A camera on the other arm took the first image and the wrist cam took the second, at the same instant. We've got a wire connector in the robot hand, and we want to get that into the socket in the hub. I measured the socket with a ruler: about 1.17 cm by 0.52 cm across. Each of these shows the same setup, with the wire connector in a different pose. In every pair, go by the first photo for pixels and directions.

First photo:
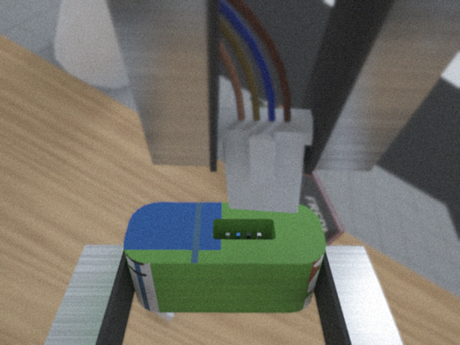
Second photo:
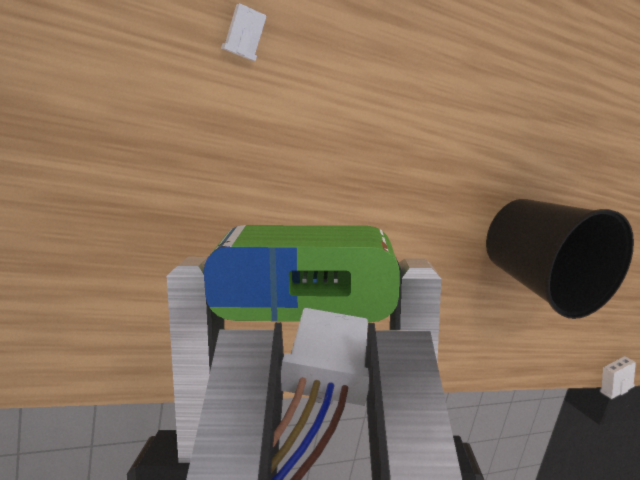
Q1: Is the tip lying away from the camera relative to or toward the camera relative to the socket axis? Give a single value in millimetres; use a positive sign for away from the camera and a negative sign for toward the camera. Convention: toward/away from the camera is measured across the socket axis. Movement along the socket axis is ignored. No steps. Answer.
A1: -3
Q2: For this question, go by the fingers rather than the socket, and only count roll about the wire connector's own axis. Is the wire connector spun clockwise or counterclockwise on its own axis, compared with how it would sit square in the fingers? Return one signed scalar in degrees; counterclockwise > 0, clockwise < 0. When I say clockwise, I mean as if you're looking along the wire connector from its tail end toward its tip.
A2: -8
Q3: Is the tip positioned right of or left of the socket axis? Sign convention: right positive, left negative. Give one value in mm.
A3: 3
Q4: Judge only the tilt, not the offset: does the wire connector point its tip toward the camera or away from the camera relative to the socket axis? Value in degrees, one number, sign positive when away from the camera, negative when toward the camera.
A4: 6
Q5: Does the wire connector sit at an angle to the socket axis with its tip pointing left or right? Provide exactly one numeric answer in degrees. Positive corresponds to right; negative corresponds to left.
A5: 4
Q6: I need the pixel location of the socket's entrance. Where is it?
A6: (243, 228)
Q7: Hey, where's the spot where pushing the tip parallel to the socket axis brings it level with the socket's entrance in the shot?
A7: (259, 242)

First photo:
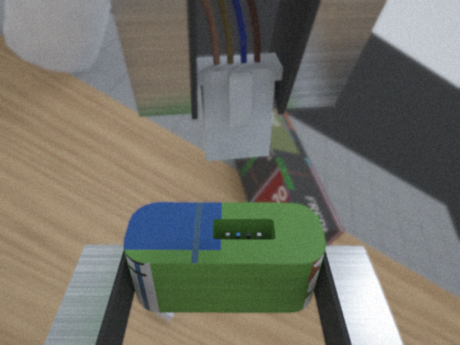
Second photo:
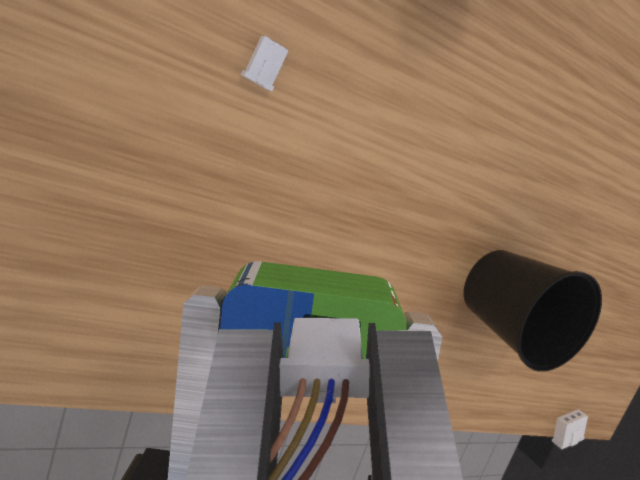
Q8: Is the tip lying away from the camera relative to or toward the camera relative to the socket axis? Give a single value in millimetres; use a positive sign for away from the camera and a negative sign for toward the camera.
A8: 6
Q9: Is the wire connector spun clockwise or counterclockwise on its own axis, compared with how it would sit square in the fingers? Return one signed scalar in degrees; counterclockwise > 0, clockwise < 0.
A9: 0
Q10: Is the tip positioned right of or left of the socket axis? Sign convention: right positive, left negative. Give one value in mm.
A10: -2
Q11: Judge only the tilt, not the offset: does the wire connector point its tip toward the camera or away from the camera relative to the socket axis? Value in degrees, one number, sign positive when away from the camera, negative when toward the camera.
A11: 2
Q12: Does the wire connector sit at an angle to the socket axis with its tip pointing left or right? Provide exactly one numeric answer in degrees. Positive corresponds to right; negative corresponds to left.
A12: 1
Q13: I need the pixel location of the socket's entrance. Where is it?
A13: (243, 228)
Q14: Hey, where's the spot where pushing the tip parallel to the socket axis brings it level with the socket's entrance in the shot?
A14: (234, 206)

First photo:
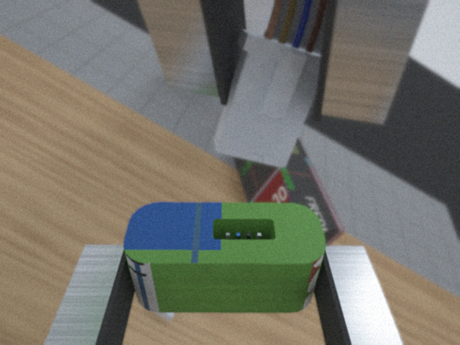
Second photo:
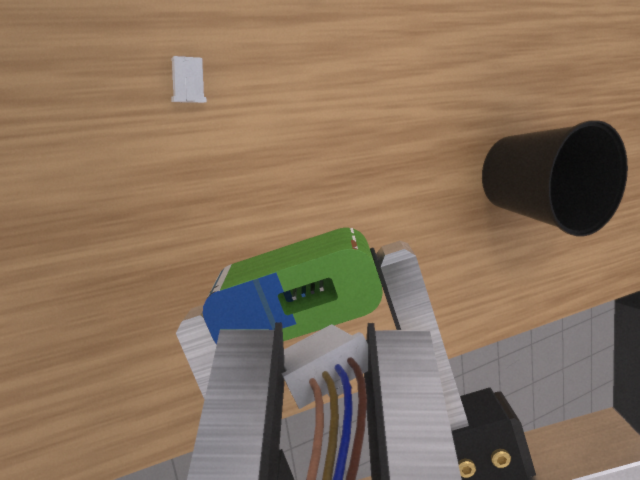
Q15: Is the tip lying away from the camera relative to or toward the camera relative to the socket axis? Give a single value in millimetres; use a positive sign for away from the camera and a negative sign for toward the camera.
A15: -2
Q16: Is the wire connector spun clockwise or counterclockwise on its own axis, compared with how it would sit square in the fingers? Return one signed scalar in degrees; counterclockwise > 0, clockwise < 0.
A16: 26
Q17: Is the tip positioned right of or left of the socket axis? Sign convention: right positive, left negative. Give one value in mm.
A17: 0
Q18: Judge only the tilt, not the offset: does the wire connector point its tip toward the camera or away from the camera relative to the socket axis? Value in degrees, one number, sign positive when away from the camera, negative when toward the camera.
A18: -15
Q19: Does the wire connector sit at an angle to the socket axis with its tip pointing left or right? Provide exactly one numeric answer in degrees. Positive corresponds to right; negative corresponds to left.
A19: -16
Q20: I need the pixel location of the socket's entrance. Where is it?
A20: (243, 228)
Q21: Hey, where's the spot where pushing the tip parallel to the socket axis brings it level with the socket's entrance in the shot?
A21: (244, 236)

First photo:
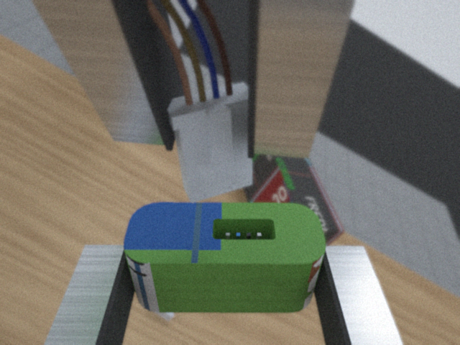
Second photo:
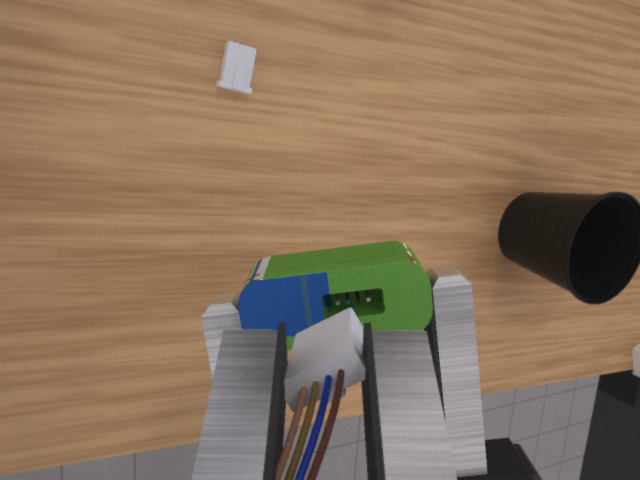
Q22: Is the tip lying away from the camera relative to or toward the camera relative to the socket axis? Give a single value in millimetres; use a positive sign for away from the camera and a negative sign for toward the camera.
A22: 0
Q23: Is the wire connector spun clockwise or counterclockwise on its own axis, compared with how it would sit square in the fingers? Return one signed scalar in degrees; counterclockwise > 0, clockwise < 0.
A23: 29
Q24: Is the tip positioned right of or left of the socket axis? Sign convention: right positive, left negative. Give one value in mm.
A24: -5
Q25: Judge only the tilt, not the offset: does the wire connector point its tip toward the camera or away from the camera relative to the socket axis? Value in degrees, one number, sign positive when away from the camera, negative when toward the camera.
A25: 0
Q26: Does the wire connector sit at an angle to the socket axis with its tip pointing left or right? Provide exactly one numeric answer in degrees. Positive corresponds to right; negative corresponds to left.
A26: 4
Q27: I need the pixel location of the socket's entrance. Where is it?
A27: (243, 228)
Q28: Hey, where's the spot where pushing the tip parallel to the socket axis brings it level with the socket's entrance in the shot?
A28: (218, 229)

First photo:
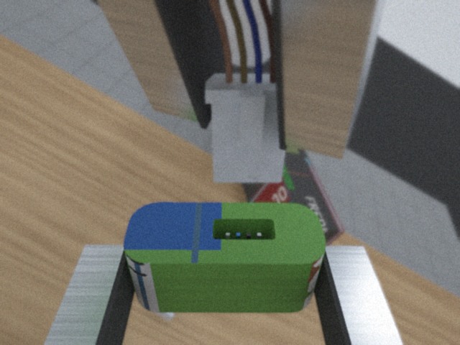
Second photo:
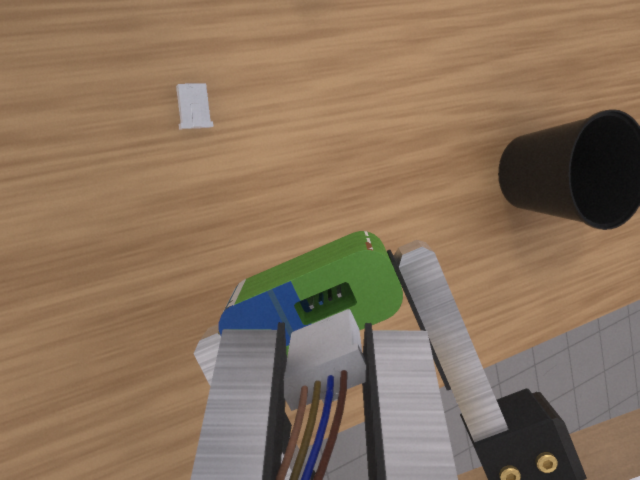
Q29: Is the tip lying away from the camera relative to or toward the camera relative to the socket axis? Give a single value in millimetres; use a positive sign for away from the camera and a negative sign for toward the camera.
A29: 0
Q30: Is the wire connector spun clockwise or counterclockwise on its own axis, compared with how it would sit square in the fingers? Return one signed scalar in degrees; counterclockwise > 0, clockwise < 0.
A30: 24
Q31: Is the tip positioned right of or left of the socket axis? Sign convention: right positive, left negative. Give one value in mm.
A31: 0
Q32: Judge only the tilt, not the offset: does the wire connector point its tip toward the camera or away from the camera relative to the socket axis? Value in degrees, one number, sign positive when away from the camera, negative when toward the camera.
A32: 0
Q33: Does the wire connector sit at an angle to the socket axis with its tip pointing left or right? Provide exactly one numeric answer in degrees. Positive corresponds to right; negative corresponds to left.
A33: 0
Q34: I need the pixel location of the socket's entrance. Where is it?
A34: (243, 228)
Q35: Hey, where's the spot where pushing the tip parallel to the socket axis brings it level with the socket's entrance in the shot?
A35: (244, 228)
